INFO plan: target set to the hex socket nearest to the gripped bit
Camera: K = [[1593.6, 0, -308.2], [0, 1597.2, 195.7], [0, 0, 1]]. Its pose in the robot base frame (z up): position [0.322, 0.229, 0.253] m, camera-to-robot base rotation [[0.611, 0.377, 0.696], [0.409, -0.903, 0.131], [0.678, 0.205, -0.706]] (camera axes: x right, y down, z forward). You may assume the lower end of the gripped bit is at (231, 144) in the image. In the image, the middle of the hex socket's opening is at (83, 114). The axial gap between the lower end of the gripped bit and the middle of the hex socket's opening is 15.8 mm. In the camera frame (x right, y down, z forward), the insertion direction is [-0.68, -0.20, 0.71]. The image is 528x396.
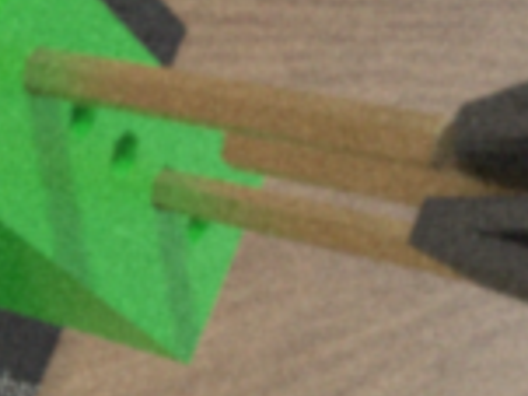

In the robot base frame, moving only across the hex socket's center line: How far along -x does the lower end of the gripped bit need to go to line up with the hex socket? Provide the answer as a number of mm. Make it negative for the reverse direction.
0
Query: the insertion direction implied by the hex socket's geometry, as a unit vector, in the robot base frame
[0.00, 0.00, -1.00]
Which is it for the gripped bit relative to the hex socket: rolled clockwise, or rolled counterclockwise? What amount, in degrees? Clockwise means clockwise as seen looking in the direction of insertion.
Unclear from this view: somewhere between 8° clockwise and 24° counterclockwise. I'd look again from closer, or from another side.
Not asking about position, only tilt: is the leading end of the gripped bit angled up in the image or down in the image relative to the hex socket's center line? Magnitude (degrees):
0°
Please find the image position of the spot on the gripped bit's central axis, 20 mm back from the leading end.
(457, 188)
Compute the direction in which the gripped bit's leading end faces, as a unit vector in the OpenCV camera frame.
[-0.68, -0.20, 0.70]
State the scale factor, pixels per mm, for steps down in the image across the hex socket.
10.3
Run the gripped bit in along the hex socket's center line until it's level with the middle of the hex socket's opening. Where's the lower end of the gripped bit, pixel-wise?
(82, 114)
